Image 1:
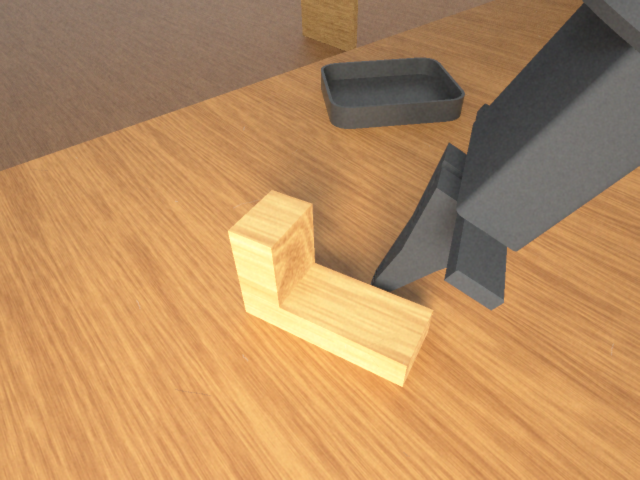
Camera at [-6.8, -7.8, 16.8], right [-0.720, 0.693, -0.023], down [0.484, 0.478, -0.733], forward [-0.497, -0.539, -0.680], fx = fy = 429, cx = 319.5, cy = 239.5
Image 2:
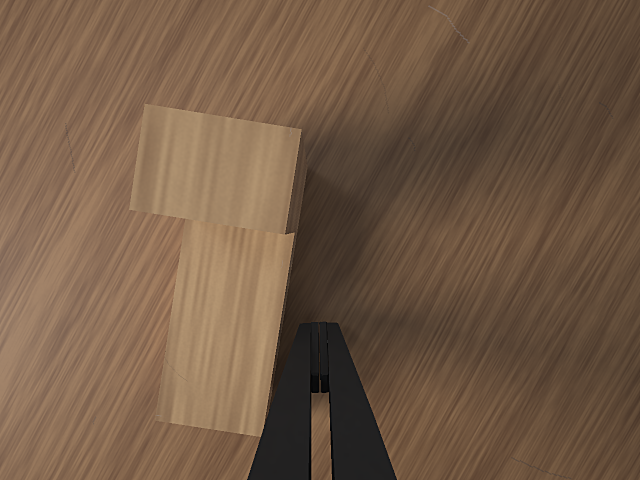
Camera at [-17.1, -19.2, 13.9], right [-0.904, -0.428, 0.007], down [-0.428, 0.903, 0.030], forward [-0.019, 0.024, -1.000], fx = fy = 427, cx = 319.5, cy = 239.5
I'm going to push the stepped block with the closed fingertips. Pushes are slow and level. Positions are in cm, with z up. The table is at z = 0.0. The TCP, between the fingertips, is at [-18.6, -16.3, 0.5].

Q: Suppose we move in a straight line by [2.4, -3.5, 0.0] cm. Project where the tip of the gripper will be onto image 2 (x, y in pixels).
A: [296, 198]

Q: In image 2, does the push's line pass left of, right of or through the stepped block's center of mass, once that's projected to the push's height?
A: Right of it

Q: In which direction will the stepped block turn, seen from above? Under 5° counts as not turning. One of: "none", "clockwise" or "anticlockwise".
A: anticlockwise
